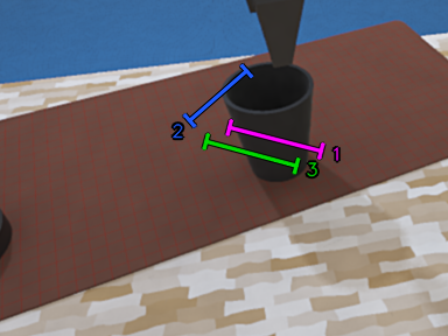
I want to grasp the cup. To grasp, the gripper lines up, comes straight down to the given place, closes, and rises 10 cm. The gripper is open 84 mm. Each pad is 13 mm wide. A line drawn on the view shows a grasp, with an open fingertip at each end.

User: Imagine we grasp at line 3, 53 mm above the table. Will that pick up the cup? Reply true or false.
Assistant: false
